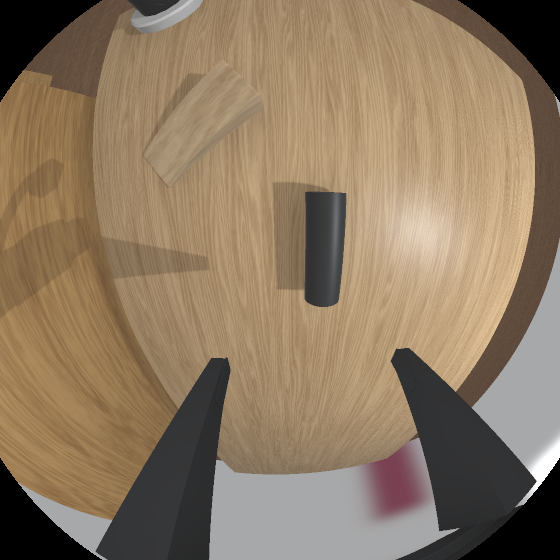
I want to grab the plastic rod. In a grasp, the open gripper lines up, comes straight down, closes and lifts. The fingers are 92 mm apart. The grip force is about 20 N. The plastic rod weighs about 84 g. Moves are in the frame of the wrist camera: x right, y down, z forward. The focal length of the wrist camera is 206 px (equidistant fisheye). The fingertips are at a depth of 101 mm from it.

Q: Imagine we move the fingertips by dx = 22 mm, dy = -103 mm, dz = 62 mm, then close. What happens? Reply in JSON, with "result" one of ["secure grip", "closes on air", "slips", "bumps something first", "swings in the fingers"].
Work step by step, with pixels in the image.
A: Open fingertips: (274, 208) and (378, 212)
Their height above the table: 19 mm
Way in: clear.
The fingers overlap it by 16 mm from their tips.
Width at the pads: 34 mm
Once gripped, the pads press on it about 5° from head-on.
Weight: about 84 g
Center of mass: (324, 248), 36 mm horizontally from the middle of where it's gripped
The pads can hold that.
Answer: {"result": "secure grip"}

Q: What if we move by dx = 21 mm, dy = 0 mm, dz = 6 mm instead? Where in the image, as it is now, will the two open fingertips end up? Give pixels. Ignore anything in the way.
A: (268, 361) and (414, 347)

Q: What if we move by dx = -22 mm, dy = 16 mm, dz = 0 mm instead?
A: (195, 385) and (357, 384)
